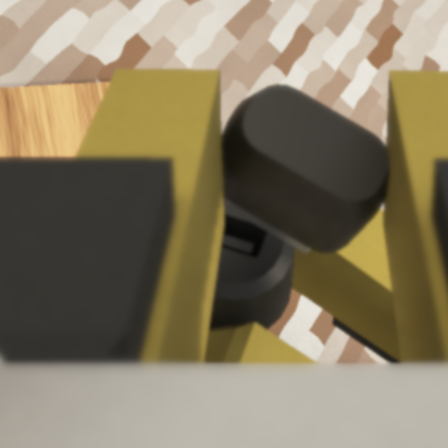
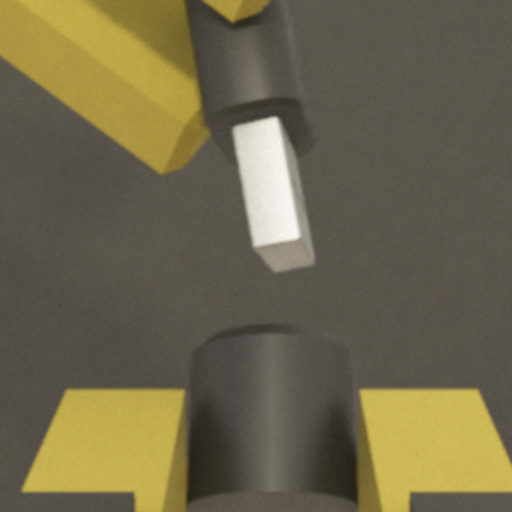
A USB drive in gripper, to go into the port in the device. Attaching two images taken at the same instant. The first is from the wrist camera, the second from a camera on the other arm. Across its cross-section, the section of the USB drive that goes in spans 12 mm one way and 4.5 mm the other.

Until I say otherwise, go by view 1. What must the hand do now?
Tilt the USB drive's back end 6° to the left and 13° further from the camera, pivoting on its tip. Turn it 9° anticlockwise, as seen from its back end. Shift the USB drive 7 mm to the left and 2 mm further from the camera. Then push it straight in.
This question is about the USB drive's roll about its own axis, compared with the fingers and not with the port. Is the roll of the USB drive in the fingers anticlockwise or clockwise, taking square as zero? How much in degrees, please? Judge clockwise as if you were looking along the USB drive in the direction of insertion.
Clockwise, 29°
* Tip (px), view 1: (274, 216)
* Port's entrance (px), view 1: (221, 229)
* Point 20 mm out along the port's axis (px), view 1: (216, 156)
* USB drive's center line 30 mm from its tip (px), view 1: (313, 147)
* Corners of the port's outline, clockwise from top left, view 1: (185, 201), (269, 228), (257, 258), (172, 231)
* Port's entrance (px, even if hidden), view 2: (277, 354)
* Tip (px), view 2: (286, 257)
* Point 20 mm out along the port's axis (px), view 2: (277, 175)
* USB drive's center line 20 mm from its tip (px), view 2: (250, 62)
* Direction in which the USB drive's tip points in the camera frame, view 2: [0.17, 0.97, -0.15]
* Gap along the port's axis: 7 mm
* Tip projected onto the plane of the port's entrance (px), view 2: (286, 329)
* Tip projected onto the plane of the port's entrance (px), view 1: (273, 240)
